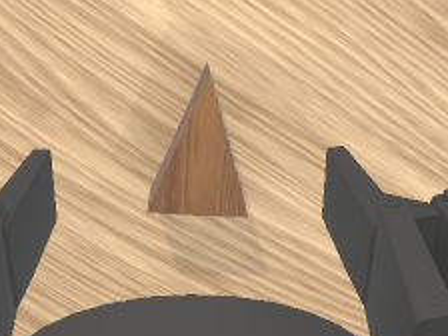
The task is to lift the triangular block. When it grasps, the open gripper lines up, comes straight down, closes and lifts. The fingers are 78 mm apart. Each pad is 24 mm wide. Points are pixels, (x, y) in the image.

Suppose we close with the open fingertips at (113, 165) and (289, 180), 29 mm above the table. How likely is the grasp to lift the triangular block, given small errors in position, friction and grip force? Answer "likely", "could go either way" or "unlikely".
unlikely
